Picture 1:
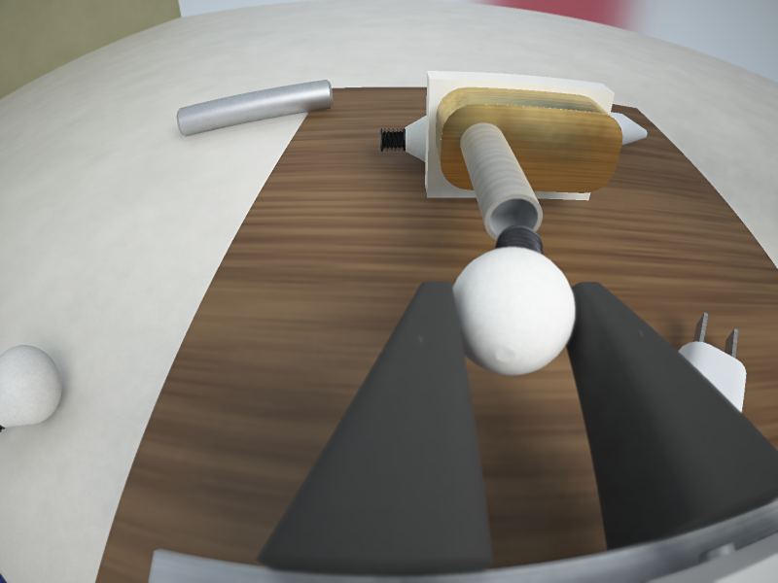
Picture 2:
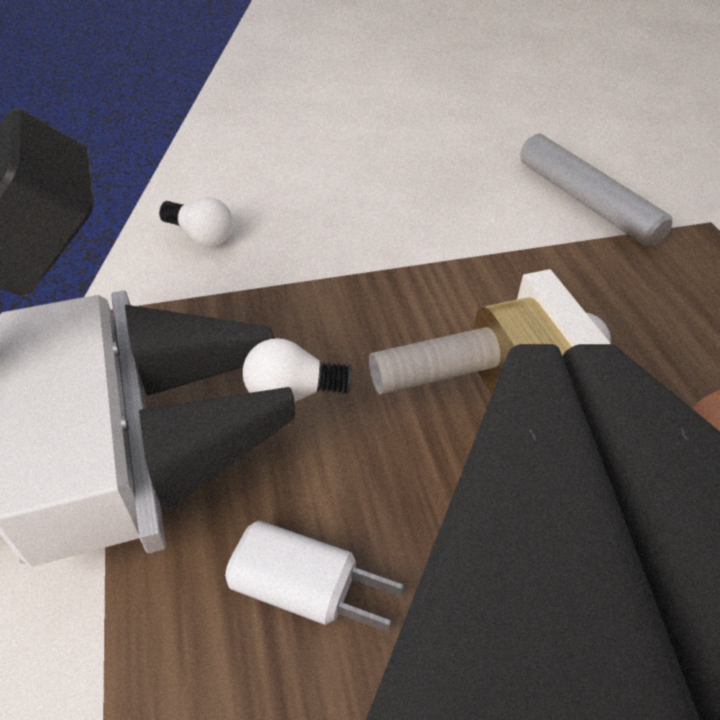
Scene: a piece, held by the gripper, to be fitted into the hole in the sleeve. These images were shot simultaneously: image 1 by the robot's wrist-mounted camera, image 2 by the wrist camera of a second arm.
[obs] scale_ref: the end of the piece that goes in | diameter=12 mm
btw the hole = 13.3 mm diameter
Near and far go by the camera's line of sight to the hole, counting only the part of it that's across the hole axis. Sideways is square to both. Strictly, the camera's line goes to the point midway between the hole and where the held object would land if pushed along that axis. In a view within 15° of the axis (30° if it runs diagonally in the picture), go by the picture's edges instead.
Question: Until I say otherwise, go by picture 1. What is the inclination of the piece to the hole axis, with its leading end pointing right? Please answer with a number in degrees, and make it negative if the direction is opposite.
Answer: 12
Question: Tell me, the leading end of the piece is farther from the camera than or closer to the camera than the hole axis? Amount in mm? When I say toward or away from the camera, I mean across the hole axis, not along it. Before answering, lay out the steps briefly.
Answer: Picture 1: leading end at (519, 245), hole at (513, 219)
Picture 2: leading end at (349, 379), hole at (375, 373)
Let g be the gap along the axis, d the offset away from picture 1's camera, and s the offset to the right in picture 1
s ≈ -1.0 mm
In picture 1 it looks 6.4 mm out along the axis: 0.62 g + 0.79 d + 0.01 s = 6.4
In picture 2 it looks 10.0 mm out along the axis: 0.97 g + 0.1 d - 0.22 s = 10.0
Solving: g = 10.1 mm, d = 0.2 mm
Final answer: 0.2 mm farther
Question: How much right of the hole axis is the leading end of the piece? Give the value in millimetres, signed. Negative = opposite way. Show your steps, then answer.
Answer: Leading end at (519, 245), hole at (513, 219)
Gap along the axis ≈ 10.1 mm
Pushed straight in, it lands at (510, 221)
Its miss has a component of 3.7 px left
Scale that way ≈ 3.7 px/mm
Offset = 3.7 / 3.7 = 1.0 mm
Final answer: -1.0
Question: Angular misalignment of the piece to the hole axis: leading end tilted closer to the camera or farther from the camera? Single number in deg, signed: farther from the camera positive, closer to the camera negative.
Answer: 15
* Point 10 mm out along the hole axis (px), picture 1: (522, 242)
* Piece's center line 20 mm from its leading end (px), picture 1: (514, 291)
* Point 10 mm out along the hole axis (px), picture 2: (350, 379)
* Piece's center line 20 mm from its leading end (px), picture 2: (296, 374)
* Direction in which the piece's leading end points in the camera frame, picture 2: [0.99, 0.10, 0.11]
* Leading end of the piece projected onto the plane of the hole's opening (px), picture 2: (375, 373)
